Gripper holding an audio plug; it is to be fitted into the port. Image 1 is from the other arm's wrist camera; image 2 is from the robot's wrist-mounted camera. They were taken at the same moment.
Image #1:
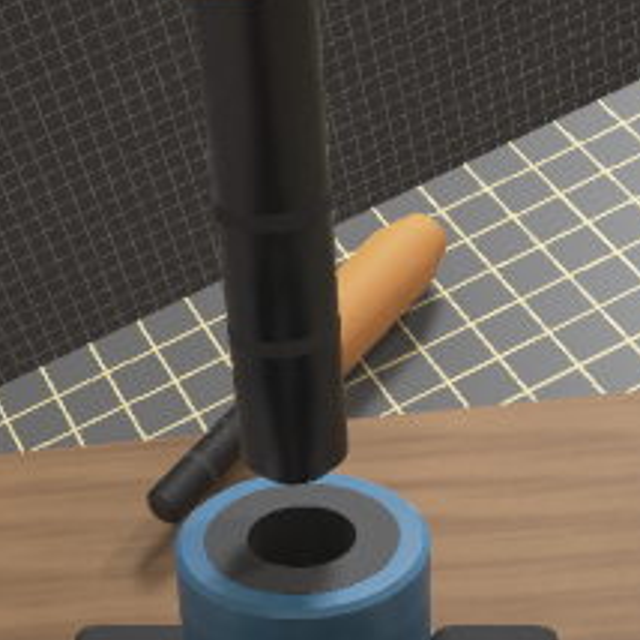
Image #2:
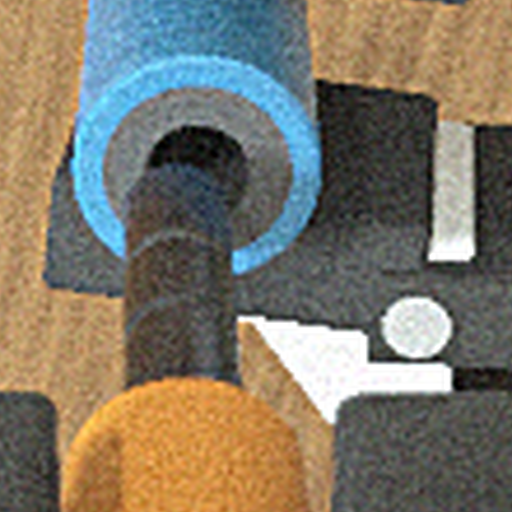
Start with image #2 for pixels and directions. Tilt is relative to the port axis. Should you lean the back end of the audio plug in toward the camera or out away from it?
toward

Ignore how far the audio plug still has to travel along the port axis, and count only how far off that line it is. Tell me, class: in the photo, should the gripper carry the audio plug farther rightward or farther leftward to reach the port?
It should carry it farther rightward.

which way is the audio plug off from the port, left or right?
left
